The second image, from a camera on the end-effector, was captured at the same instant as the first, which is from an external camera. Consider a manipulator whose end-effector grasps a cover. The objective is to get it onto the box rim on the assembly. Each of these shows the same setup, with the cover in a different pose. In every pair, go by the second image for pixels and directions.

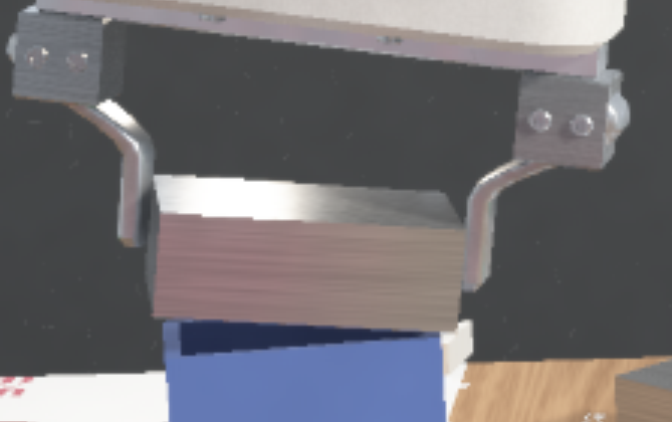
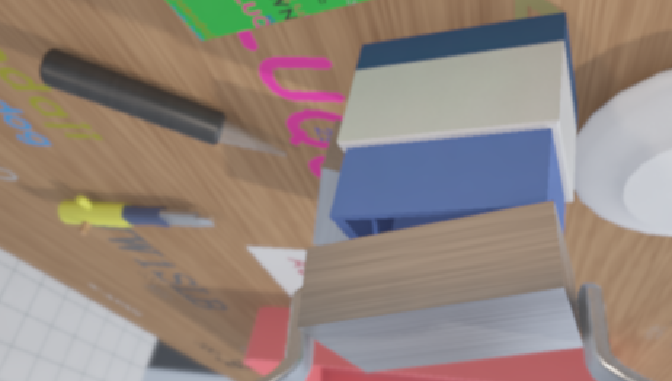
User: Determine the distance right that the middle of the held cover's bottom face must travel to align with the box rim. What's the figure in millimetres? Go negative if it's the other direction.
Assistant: 0
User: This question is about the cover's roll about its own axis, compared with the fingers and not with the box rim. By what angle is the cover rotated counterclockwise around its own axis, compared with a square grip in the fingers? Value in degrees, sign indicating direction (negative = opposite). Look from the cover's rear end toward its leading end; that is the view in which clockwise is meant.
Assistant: 18.3

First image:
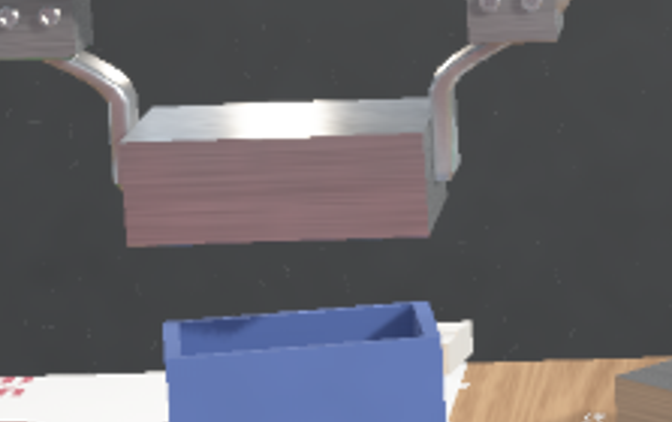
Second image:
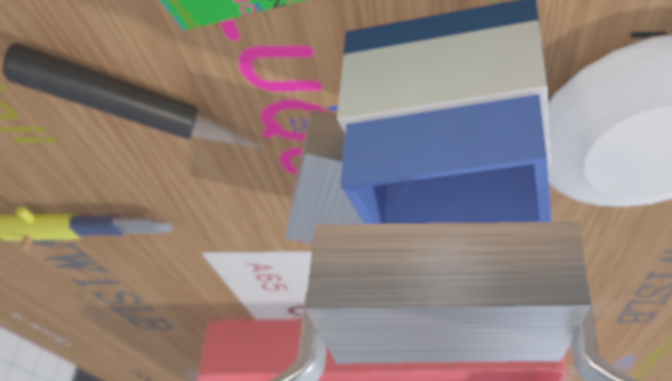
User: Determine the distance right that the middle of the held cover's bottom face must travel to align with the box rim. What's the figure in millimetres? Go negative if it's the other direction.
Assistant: 1
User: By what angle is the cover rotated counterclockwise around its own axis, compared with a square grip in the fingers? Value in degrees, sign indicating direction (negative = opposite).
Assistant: 0.0

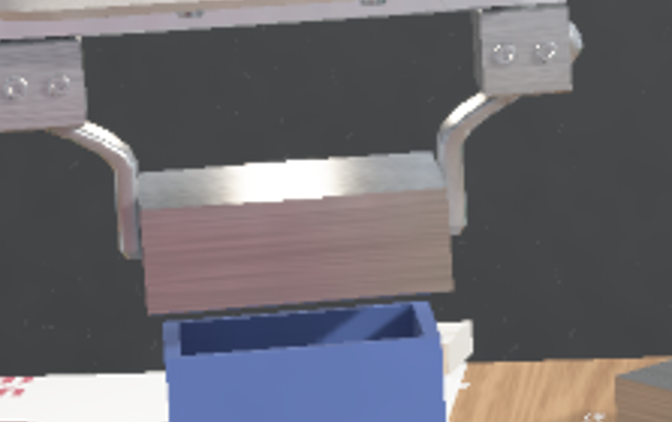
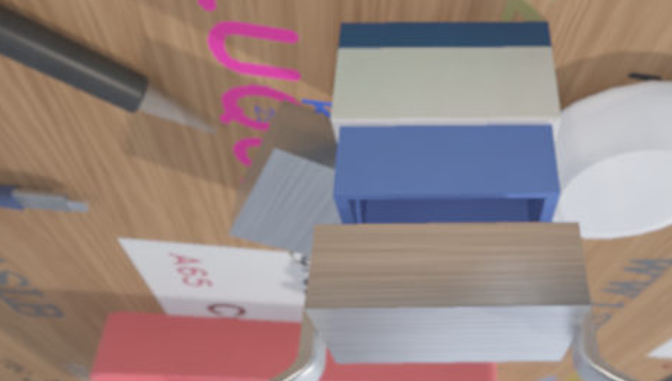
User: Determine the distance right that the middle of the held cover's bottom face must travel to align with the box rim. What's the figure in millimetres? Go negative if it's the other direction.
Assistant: 0
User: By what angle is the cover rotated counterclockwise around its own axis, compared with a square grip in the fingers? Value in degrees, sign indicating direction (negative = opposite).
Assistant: 0.0

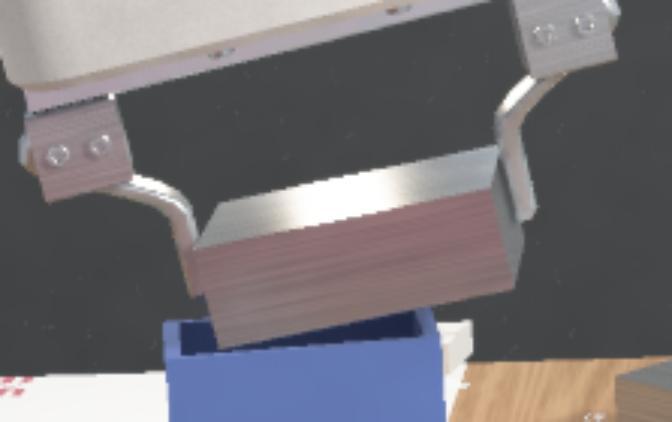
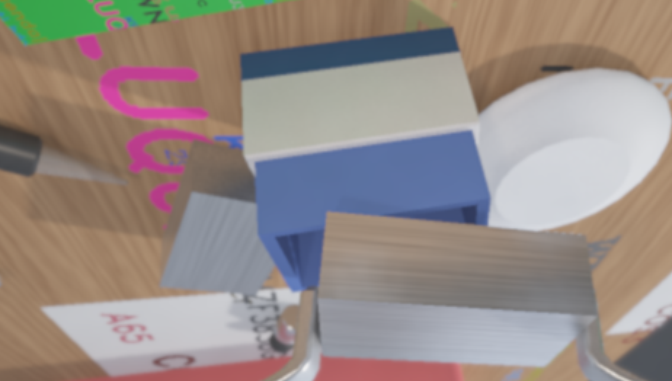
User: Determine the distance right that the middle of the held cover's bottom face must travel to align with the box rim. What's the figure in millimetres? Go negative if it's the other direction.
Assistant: -15
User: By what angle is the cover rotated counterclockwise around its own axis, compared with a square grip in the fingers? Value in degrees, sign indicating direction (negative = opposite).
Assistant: -10.5

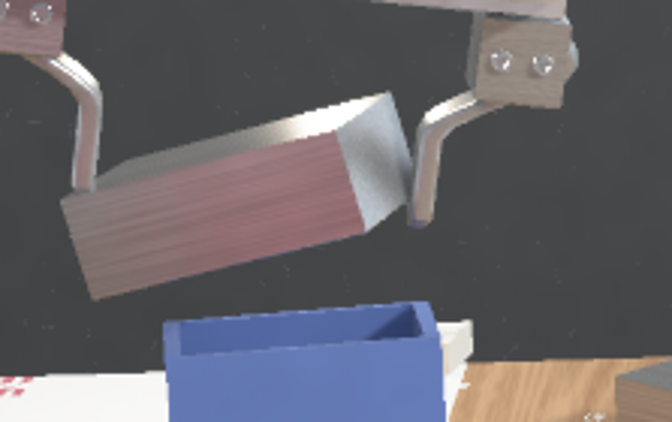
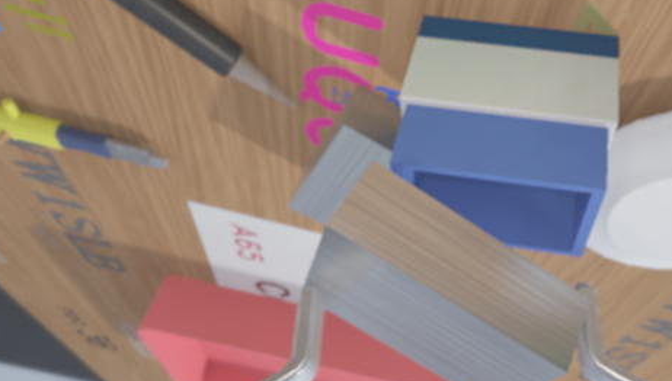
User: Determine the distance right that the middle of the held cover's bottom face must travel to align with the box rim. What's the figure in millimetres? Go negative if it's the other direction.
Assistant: 7
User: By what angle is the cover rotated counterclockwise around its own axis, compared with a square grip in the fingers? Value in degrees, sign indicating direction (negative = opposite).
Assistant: -24.2
